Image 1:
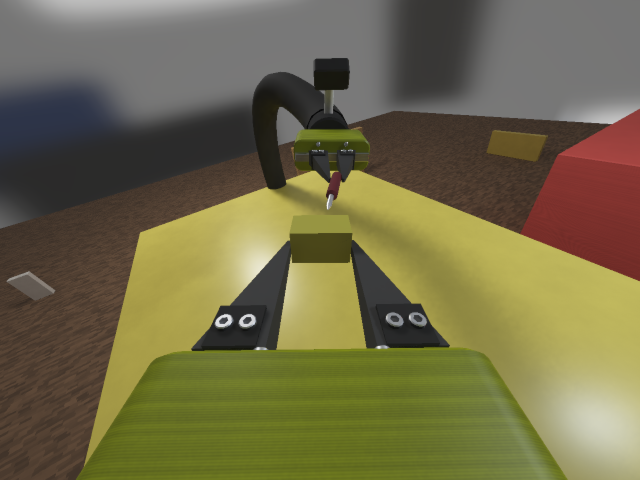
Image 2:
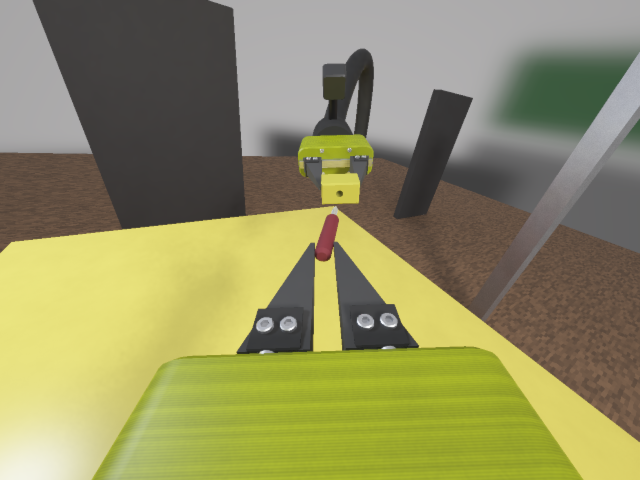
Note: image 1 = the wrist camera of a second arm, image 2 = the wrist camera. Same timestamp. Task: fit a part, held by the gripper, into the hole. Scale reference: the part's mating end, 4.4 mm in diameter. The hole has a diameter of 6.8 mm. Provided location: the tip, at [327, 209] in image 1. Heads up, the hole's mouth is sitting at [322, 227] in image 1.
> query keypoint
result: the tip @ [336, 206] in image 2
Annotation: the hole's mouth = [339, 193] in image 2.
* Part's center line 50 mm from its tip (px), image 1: [334, 183]
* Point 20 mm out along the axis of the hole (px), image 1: [322, 214]
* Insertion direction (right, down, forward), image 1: [0.02, 0.53, -0.85]
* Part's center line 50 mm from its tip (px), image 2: [327, 237]
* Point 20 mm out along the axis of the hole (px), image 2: [341, 203]
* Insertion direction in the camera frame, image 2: [-0.01, -0.59, 0.81]
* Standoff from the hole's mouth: 26 mm
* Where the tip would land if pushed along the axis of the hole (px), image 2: [334, 192]
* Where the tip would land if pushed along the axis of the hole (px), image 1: [329, 226]

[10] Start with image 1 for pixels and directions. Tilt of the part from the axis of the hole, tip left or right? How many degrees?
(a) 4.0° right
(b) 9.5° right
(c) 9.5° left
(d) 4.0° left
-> c

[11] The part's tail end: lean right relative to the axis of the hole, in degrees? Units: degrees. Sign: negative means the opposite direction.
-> 9.5

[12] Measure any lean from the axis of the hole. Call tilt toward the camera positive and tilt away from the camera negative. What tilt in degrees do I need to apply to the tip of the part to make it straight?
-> +4.5°

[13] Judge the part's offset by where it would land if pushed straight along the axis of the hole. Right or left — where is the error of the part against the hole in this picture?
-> Right

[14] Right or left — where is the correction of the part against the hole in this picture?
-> Left
